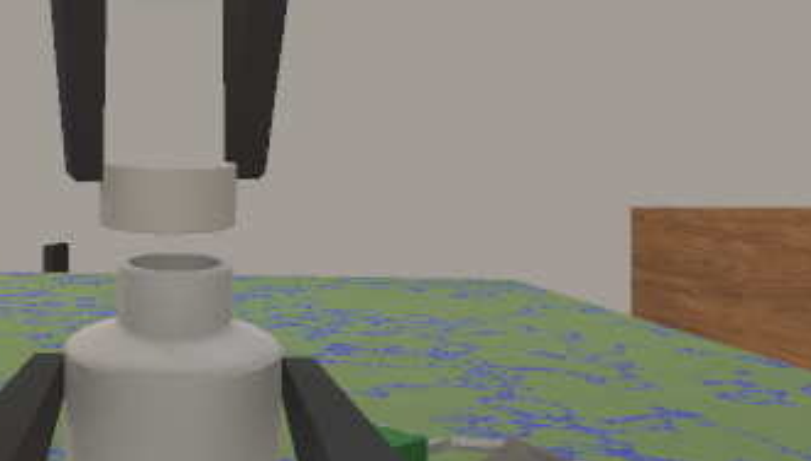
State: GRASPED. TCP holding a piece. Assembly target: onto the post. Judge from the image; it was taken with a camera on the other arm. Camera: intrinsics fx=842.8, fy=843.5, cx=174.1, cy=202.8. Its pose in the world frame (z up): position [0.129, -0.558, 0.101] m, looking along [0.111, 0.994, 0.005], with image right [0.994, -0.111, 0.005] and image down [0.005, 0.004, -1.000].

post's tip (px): (174, 261)
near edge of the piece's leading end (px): (166, 234)
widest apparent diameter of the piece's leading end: 136 px
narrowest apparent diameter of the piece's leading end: 20 px
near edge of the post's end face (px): (174, 273)
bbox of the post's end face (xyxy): [119, 252, 229, 273]
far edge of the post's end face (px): (174, 252)
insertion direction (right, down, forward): [-0.01, 0.99, 0.12]
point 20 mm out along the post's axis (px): (175, 155)
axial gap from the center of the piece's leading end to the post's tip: 6.5 mm
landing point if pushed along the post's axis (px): (166, 256)
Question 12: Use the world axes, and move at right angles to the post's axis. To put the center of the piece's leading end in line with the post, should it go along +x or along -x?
+x
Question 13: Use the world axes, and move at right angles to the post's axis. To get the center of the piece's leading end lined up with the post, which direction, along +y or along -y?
-y
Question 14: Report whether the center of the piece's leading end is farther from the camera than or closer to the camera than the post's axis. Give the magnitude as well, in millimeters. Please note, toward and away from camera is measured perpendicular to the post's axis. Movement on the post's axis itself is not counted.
Can't tell exactly from this view: somewhere between 1.0 mm farther and 11.0 mm farther. A closer look or another angle would help.
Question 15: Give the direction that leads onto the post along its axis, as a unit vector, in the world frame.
[0.01, 0.13, -0.99]
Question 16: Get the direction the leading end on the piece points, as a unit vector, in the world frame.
[0.01, 0.13, -0.99]
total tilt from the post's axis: 0°
